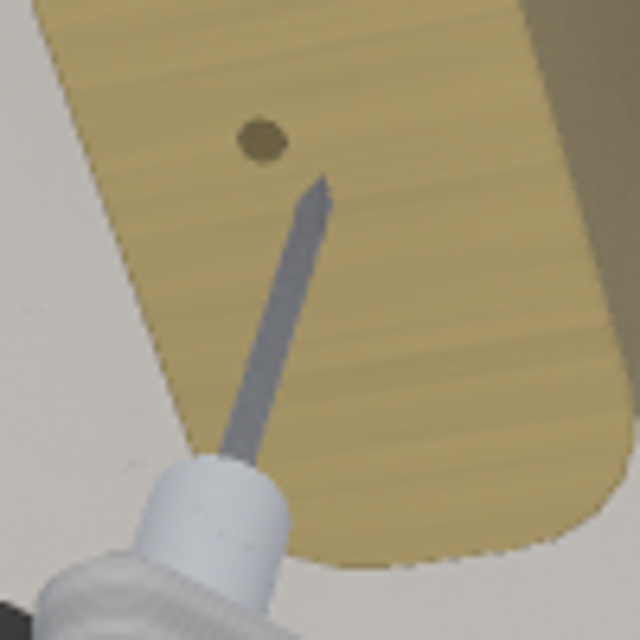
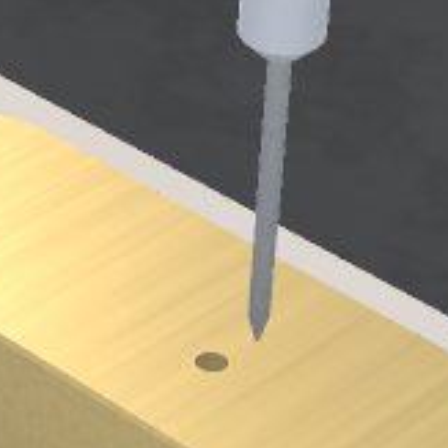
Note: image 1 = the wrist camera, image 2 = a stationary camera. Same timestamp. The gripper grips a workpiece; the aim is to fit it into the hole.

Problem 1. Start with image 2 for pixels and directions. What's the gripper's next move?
Swing the workpiece's rear end 2.2° farther from the camera, pivoting on its leading end. Move the workpiece 3.6 mm left and 1.2 mm closer to the camera. Then push it straight in.
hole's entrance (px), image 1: (262, 141)
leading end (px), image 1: (323, 177)
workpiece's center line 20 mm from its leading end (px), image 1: (257, 389)
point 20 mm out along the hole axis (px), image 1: (199, 338)
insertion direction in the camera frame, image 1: [0.19, -0.44, 0.88]
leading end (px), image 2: (256, 341)
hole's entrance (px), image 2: (211, 362)
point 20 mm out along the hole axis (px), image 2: (226, 158)
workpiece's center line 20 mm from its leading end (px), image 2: (273, 141)
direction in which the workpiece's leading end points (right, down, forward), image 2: [-0.01, 0.74, 0.67]
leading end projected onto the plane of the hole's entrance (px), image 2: (255, 356)
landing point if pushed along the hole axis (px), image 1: (327, 162)
